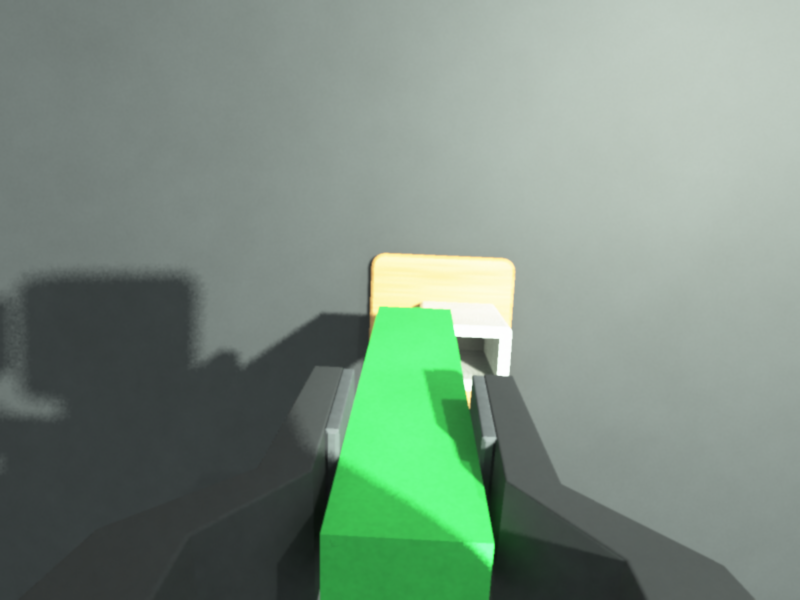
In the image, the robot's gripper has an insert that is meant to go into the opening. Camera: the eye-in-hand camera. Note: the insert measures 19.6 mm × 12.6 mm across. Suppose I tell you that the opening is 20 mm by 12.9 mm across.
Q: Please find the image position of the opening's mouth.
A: (464, 358)
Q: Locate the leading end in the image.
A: (413, 329)
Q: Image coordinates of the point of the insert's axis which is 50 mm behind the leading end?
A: (410, 411)
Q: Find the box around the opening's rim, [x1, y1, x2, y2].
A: [428, 334, 500, 381]
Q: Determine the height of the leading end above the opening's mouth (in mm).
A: 7.2 mm
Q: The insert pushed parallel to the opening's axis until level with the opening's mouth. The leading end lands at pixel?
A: (414, 323)
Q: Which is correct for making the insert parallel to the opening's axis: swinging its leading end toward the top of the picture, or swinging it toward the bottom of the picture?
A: Down
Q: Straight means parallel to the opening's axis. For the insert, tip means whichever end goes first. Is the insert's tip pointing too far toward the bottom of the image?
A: No
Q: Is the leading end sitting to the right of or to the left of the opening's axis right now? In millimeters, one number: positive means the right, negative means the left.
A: -14.5
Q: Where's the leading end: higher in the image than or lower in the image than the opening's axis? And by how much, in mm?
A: Higher, 10.0 mm
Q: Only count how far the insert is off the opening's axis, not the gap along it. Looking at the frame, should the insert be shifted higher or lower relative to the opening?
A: Lower
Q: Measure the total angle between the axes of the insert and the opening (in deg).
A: 6 deg
